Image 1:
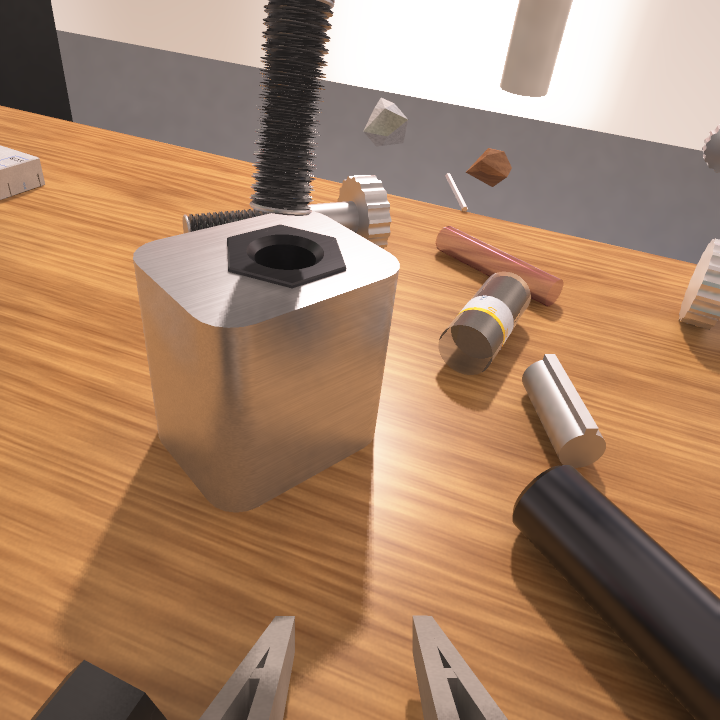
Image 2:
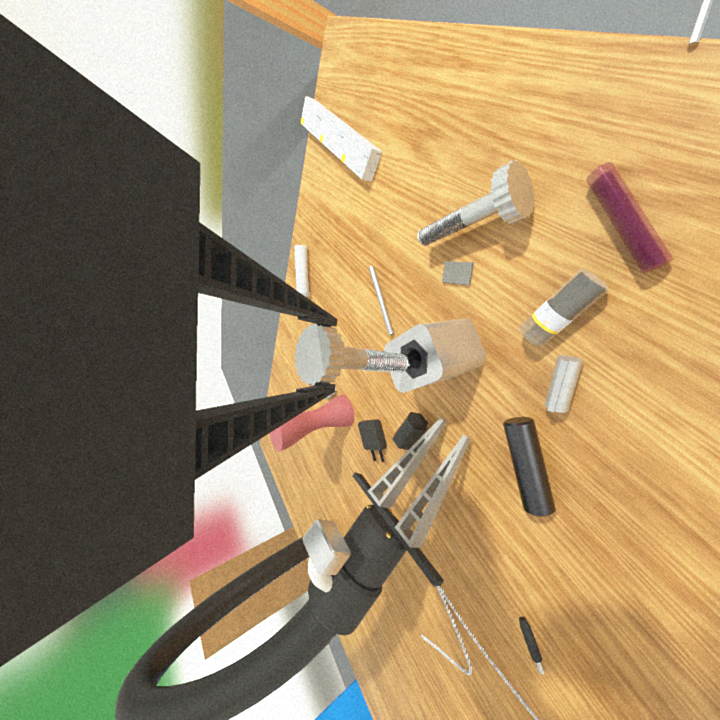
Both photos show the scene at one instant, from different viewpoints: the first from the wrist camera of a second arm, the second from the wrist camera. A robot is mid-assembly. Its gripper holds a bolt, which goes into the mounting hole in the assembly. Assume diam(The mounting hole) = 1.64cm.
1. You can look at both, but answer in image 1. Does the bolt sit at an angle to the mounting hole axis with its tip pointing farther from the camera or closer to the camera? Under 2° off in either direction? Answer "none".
Closer

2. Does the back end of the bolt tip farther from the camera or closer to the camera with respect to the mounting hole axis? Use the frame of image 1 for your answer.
Farther
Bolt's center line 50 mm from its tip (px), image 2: (357, 358)

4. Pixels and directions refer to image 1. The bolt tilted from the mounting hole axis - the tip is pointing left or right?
Left
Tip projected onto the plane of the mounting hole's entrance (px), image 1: (279, 253)
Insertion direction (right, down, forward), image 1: [-0.09, 0.80, 0.59]
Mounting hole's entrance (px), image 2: (412, 359)
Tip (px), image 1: (280, 210)
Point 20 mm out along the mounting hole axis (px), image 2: (395, 363)
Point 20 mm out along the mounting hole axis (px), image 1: (287, 177)
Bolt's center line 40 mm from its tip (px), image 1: (297, 31)
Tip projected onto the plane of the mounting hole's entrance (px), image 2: (411, 360)
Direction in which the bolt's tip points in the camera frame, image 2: [0.72, 0.07, 0.69]

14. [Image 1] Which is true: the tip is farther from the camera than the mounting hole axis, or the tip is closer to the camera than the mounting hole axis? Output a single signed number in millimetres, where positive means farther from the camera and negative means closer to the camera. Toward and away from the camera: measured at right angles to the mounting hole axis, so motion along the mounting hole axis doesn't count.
-2
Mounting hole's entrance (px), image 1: (285, 251)
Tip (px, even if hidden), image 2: (401, 363)
